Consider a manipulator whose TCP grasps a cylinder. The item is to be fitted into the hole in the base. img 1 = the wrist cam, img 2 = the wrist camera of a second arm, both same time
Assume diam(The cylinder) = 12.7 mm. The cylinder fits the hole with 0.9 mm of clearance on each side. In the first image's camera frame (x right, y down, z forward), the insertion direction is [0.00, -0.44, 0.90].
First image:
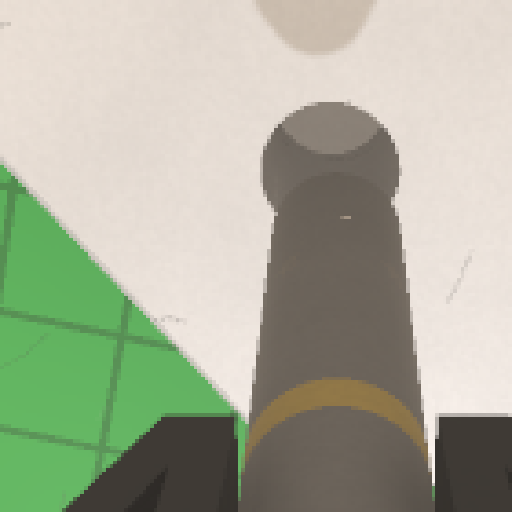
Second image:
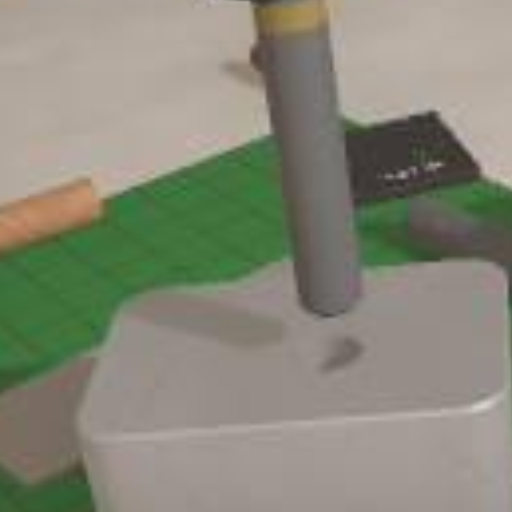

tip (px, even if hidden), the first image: (336, 231)
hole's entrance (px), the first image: (330, 171)
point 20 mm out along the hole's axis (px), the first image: (329, 227)
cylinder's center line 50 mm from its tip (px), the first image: (336, 437)
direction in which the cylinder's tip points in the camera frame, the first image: [0.00, -0.44, 0.90]
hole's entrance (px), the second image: (326, 352)
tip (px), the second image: (332, 304)
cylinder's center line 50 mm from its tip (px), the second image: (294, 46)
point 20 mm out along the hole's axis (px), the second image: (312, 261)
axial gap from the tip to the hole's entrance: 11 mm
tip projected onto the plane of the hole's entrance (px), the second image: (339, 355)
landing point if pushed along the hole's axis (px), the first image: (336, 200)
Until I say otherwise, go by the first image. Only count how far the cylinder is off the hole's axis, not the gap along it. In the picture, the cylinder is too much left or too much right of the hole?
Too much right
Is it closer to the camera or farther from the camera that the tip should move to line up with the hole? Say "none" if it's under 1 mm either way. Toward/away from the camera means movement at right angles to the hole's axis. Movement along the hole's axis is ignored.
closer
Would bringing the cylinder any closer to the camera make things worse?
No
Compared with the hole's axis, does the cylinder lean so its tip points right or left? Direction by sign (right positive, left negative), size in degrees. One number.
0.0
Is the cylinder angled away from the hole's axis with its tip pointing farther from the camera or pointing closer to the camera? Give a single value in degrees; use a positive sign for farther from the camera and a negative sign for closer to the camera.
0.1
